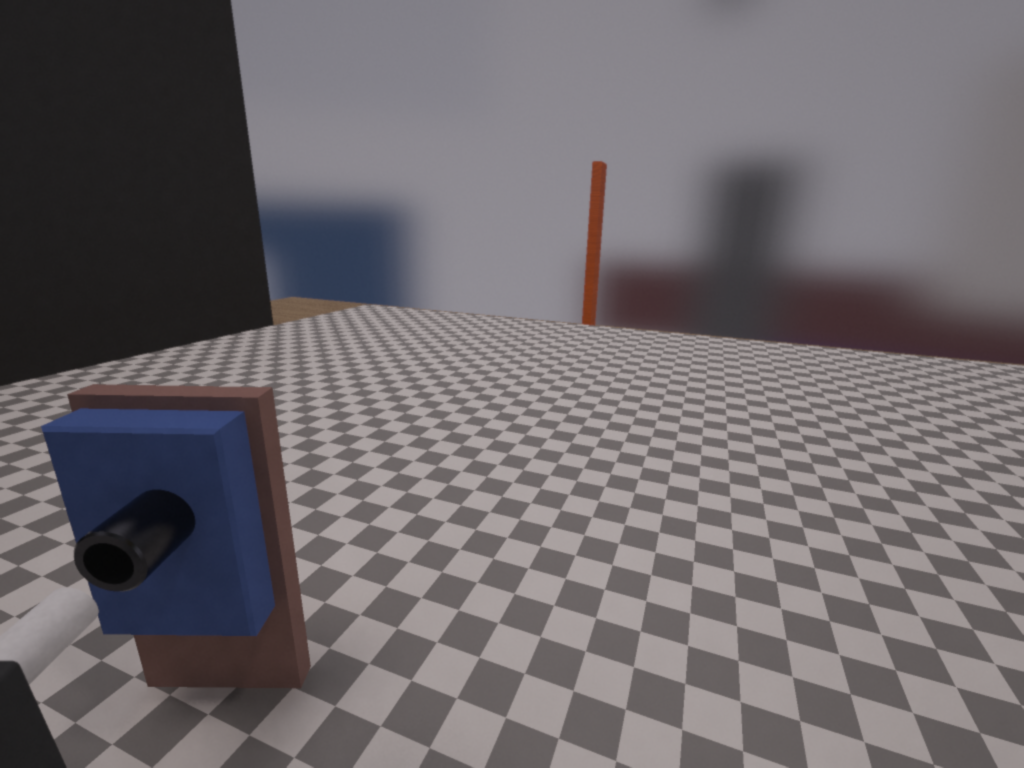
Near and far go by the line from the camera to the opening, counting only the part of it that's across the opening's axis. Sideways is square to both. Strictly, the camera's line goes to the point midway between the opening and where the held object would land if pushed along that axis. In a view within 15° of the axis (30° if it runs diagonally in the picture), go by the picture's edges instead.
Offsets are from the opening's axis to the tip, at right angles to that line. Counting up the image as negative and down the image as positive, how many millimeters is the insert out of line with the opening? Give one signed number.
+1 mm
